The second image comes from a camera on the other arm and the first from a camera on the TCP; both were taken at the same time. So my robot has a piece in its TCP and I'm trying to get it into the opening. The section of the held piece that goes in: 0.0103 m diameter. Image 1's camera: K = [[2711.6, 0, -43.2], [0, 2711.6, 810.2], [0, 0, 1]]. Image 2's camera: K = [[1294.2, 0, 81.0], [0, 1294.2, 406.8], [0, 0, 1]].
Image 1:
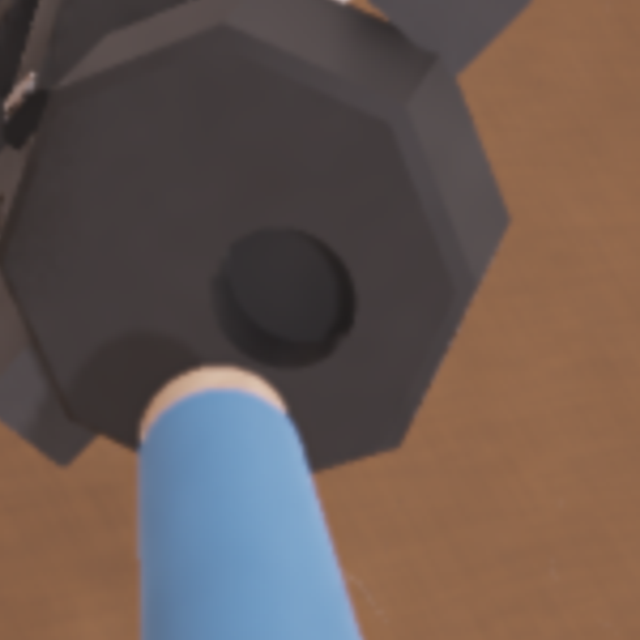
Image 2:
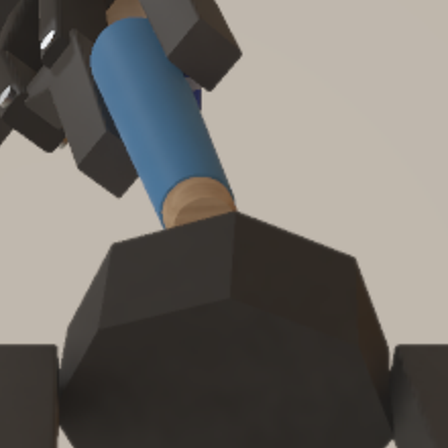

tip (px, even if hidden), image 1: [213, 427]
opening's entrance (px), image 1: [282, 299]
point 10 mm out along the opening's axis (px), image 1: [250, 348]
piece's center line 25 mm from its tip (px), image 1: [240, 595]
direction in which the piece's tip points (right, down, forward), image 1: [0.01, -0.54, 0.84]
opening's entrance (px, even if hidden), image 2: [206, 354]
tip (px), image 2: [204, 226]
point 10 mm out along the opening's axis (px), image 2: [210, 302]
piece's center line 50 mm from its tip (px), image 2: [152, 105]
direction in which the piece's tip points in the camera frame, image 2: [0.10, 0.54, -0.84]
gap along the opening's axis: 0.0263 m
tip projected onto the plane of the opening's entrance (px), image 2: [192, 356]
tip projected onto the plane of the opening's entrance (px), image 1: [302, 290]

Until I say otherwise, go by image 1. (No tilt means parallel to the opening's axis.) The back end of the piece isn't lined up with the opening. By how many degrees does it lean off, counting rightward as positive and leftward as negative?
+19°

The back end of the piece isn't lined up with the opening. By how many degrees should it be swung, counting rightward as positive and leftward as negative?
-19°

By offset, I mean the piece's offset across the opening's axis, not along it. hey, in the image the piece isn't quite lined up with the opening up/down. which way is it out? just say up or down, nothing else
up

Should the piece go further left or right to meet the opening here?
left

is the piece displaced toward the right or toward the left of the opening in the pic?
toward the right

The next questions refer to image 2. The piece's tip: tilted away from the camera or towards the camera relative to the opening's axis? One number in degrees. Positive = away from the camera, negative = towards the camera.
-14

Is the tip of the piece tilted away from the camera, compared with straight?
No

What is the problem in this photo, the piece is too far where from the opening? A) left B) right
A

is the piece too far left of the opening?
yes
